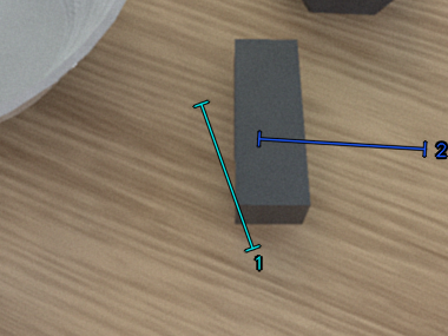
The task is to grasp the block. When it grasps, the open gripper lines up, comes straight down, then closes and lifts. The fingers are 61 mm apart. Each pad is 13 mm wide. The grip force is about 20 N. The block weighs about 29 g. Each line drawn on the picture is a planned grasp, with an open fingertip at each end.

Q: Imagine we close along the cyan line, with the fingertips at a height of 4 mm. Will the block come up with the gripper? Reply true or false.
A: false
